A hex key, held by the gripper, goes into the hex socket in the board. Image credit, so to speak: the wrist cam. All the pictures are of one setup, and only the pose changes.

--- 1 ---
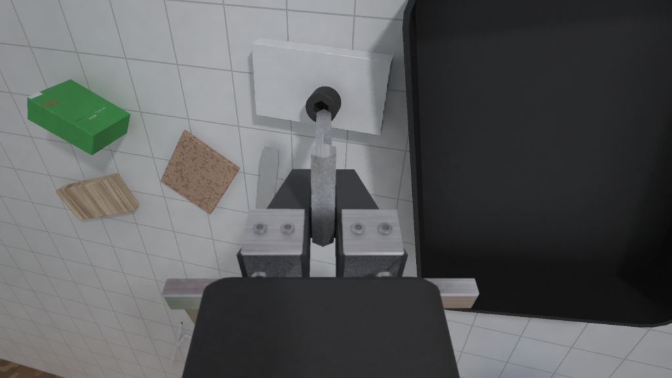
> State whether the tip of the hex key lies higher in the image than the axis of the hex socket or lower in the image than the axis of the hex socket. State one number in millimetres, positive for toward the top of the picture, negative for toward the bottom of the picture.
-2.3
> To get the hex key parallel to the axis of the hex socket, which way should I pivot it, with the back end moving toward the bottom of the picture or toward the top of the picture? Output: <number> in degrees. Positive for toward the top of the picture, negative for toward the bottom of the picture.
2
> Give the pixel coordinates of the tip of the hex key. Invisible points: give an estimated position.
(323, 116)
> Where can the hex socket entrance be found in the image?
(320, 109)
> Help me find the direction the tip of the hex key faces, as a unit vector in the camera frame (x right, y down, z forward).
[-0.02, -0.59, 0.81]

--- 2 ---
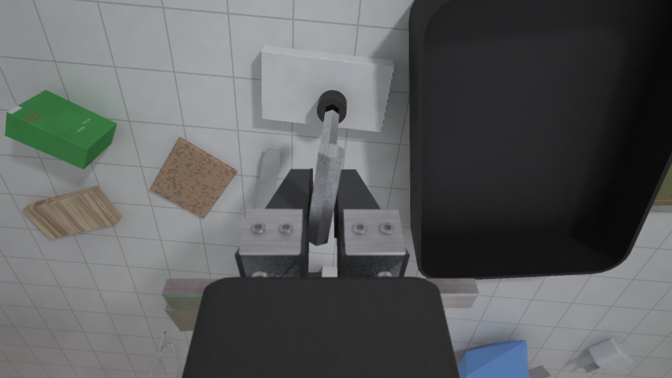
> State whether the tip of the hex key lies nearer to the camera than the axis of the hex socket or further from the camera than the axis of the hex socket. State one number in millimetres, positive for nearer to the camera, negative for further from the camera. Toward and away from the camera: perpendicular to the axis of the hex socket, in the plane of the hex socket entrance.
5.2
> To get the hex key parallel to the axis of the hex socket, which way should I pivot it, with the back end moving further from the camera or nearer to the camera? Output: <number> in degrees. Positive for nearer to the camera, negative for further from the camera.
0
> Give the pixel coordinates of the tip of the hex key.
(331, 116)
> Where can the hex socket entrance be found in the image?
(331, 111)
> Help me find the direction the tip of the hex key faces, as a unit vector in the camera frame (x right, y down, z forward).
[0.04, -0.58, 0.81]

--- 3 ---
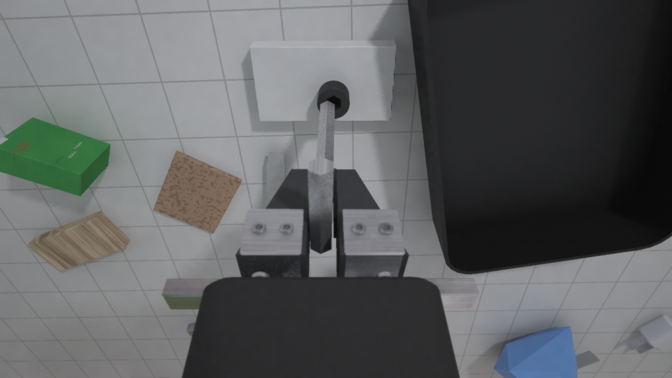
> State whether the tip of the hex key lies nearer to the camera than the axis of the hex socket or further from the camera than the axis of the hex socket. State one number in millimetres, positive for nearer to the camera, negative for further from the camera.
-0.3
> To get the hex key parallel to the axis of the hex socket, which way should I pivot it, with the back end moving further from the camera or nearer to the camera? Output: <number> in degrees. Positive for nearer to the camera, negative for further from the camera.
5
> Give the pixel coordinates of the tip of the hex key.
(327, 107)
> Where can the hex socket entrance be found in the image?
(333, 104)
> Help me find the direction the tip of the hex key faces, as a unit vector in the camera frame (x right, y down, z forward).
[0.01, -0.66, 0.75]
